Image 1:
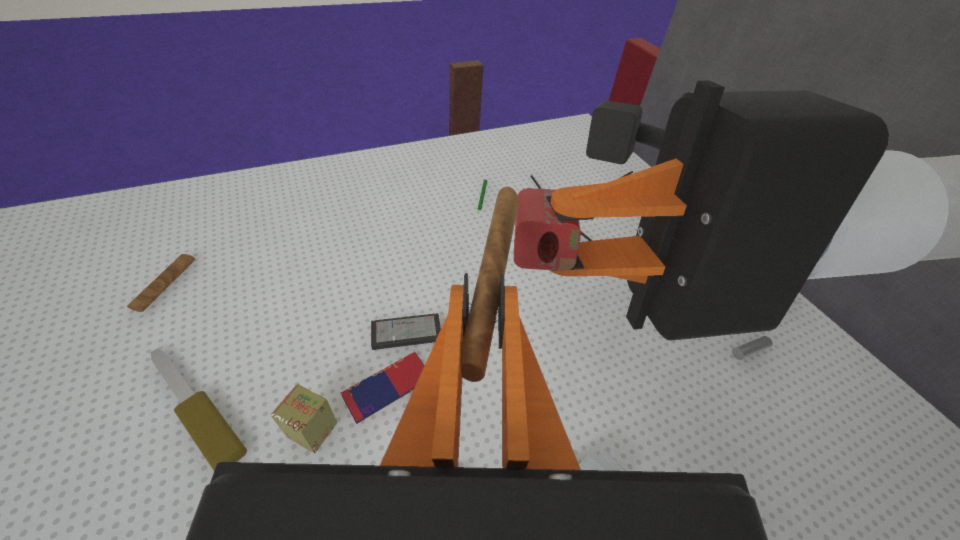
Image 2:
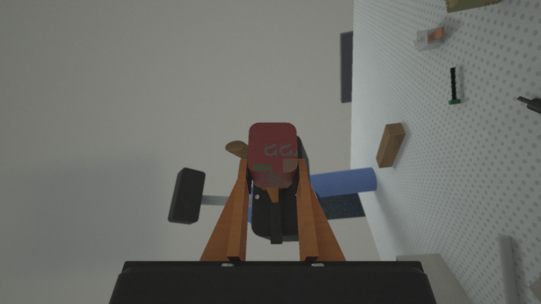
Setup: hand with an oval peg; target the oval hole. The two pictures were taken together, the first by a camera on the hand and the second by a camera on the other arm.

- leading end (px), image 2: [234, 146]
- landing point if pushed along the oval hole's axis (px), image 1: [508, 190]
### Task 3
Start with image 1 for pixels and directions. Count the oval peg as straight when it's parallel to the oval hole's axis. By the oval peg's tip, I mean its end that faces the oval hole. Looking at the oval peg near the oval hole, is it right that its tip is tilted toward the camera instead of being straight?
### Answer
Yes
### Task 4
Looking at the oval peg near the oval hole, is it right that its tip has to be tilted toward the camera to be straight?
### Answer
No
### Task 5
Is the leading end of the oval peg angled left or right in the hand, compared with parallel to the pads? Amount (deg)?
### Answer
right, 10°
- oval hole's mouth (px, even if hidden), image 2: [272, 167]
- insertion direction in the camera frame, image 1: [0.09, -0.59, 0.80]
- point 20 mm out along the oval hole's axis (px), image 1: [550, 274]
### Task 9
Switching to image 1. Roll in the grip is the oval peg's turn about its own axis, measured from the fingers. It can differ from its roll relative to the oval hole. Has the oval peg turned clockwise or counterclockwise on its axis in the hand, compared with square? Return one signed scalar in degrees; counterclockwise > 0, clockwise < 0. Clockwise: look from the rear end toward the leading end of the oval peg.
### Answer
2
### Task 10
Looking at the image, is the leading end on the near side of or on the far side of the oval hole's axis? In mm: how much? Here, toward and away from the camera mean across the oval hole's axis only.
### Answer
near side, 29 mm
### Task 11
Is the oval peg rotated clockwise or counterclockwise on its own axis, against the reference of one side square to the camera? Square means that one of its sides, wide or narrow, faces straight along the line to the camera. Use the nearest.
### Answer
counterclockwise
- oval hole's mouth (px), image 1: [548, 247]
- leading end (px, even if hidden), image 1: [507, 200]
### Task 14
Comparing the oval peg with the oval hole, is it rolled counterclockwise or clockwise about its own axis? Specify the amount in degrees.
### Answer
0°
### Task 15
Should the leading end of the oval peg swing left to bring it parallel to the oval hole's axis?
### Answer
yes
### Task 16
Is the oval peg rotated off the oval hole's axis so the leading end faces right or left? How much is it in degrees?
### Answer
right, 7°
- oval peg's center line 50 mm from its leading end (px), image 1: [483, 311]
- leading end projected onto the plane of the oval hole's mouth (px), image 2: [232, 140]
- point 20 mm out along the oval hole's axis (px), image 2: [272, 176]
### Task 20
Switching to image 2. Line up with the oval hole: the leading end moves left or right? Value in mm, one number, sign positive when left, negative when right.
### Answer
-22
